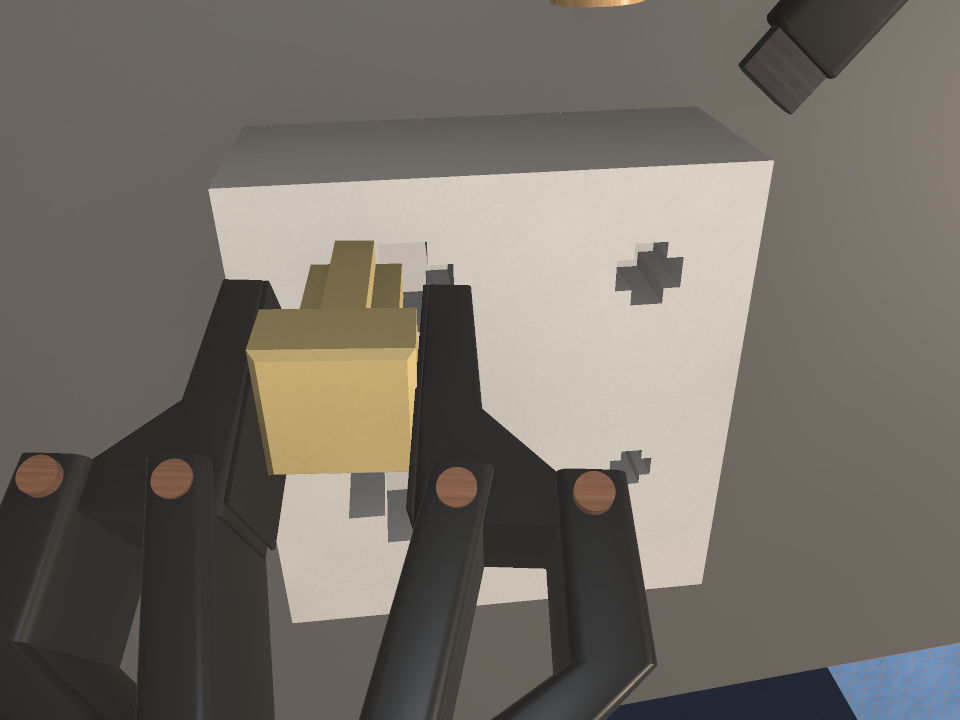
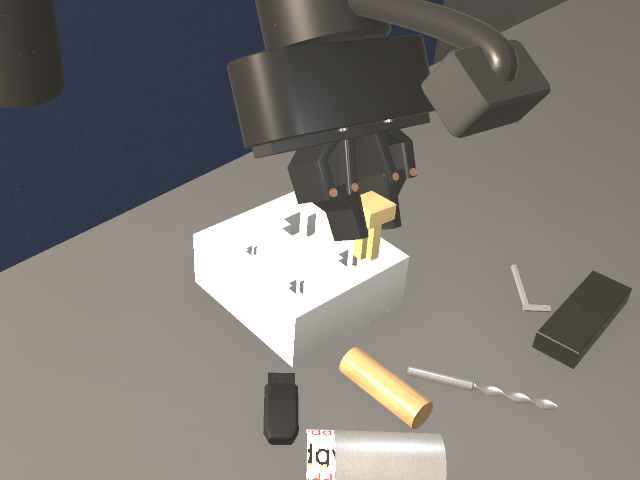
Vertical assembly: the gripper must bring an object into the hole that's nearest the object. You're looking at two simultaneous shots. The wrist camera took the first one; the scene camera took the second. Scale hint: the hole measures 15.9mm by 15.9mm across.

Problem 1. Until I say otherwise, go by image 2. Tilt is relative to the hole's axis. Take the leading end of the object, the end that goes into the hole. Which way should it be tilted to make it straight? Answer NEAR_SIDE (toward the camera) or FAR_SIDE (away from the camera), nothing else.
FAR_SIDE

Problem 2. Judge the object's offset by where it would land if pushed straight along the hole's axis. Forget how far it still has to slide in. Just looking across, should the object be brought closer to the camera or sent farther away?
closer

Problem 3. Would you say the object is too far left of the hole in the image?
No

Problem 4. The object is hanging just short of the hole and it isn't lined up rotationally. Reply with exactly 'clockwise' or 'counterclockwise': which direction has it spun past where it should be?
clockwise

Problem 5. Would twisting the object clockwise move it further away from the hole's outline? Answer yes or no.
Yes
